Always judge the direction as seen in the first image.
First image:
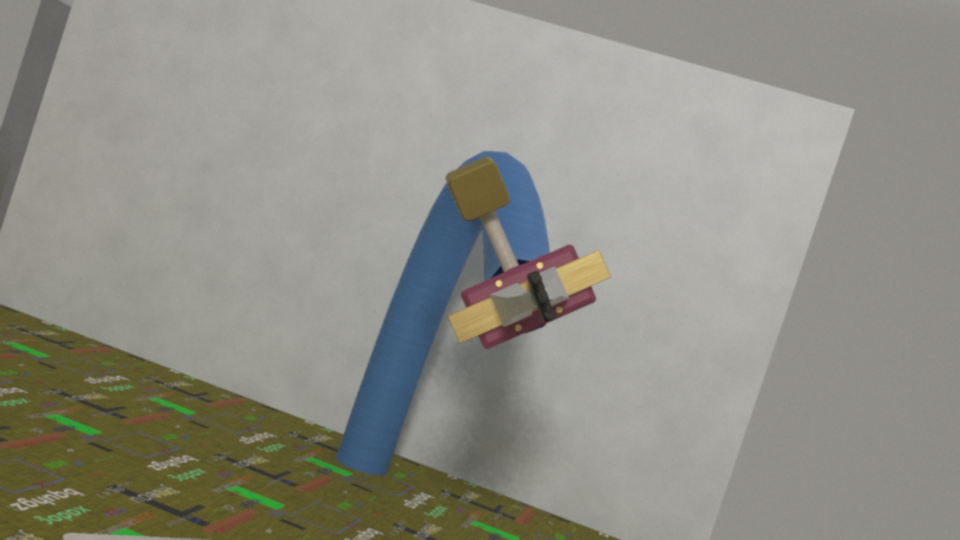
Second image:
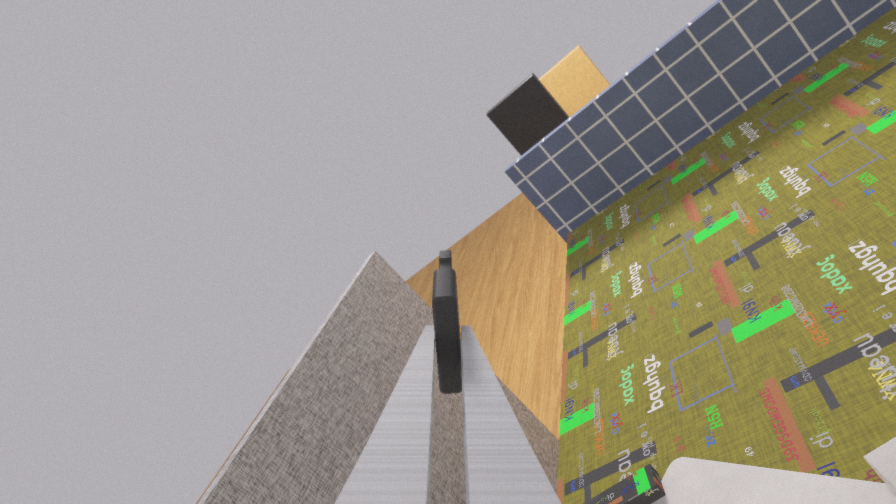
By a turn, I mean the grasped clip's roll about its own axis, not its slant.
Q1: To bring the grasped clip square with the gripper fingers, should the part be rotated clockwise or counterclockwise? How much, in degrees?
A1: counterclockwise, 4 degrees
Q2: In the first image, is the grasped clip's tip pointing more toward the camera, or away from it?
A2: toward
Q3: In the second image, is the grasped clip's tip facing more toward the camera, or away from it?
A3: away
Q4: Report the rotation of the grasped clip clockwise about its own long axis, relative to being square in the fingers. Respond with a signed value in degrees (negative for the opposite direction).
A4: 4
